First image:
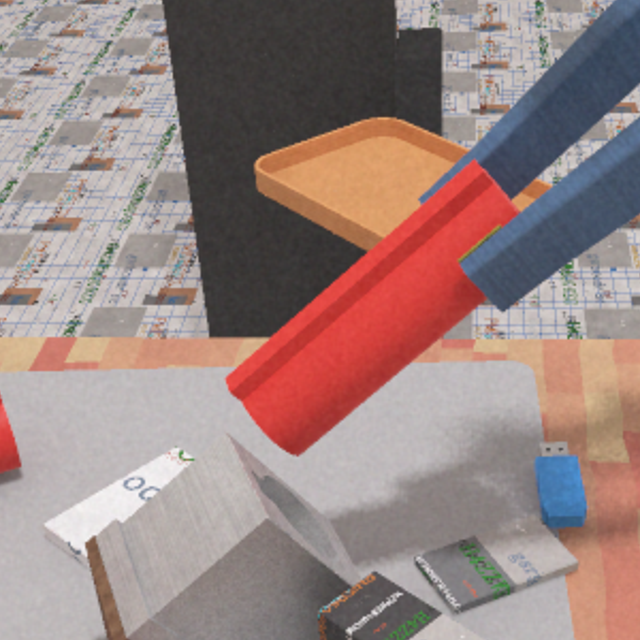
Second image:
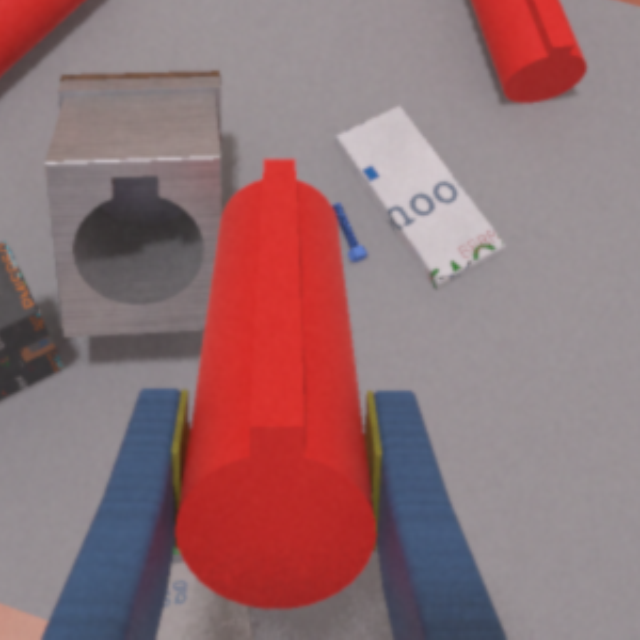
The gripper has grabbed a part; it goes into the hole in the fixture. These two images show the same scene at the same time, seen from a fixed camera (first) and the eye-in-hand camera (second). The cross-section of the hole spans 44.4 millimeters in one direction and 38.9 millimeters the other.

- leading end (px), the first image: [269, 418]
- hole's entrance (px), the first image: [301, 518]
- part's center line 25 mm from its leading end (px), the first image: [321, 374]
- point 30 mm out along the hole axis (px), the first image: [367, 462]
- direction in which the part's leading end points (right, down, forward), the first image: [-0.75, 0.61, 0.26]
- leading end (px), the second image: [278, 231]
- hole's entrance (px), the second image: [139, 250]
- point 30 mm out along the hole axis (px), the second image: [134, 310]
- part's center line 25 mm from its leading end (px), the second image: [278, 275]
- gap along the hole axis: 0.0103 m
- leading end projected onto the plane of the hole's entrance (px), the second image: [275, 213]
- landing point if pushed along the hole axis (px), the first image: [248, 437]

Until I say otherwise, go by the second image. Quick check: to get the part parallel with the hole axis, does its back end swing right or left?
right

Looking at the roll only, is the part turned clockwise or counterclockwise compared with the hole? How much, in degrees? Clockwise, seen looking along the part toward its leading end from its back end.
0°

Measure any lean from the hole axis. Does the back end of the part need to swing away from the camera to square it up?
Yes

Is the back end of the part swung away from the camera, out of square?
No

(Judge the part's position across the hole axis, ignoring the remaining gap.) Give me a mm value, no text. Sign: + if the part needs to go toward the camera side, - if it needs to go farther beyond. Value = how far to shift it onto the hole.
-9.7

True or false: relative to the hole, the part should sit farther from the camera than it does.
True
